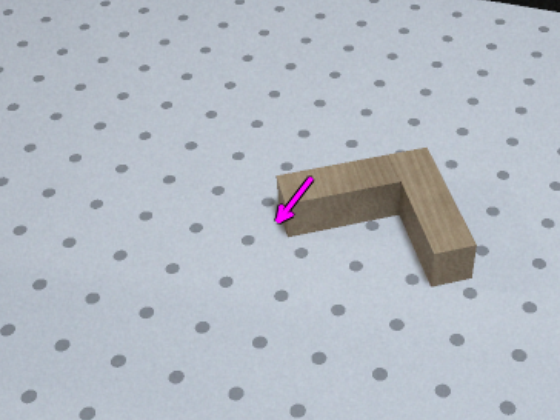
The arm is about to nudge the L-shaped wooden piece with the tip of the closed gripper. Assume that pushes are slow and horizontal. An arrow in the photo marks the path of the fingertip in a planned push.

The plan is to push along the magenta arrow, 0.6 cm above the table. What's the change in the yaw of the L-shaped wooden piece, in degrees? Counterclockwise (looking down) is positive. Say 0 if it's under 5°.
18
